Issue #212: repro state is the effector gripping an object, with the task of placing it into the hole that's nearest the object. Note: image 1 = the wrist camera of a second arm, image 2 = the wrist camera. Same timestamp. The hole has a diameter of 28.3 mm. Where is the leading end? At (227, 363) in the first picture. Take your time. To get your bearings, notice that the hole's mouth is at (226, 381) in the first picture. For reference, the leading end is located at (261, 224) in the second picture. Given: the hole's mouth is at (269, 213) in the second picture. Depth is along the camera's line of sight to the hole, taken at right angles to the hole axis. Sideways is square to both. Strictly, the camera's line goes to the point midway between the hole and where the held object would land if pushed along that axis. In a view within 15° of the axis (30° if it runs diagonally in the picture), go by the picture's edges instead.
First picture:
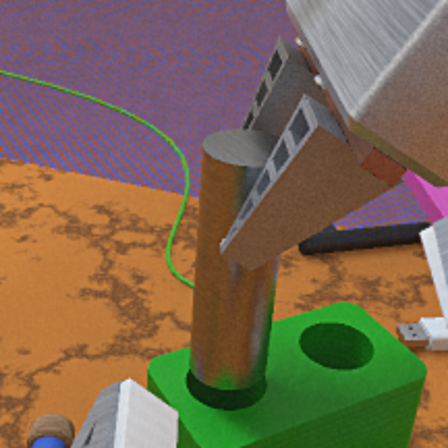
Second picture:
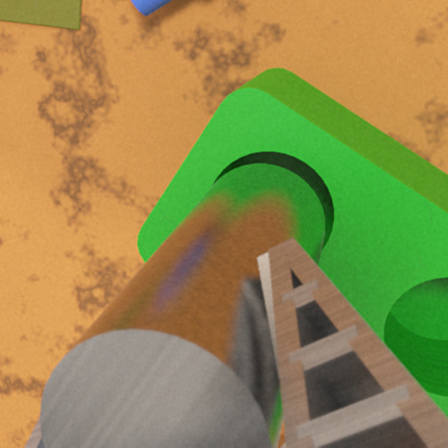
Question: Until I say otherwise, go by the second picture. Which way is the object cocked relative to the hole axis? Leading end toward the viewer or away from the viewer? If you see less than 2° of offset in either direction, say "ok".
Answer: ok

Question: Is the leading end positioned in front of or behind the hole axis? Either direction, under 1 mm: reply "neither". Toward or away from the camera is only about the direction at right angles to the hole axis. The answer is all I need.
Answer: neither

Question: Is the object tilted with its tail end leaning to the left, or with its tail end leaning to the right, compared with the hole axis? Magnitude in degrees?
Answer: 0°
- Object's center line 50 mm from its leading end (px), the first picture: (239, 237)
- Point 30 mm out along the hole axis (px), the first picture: (233, 310)
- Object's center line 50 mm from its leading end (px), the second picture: (211, 322)
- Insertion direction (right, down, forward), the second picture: [0.29, -0.25, 0.92]
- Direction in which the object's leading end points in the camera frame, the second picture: [0.29, -0.25, 0.92]
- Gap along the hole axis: 8.3 mm
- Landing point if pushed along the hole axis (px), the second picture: (267, 213)
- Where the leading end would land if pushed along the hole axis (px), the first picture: (226, 382)
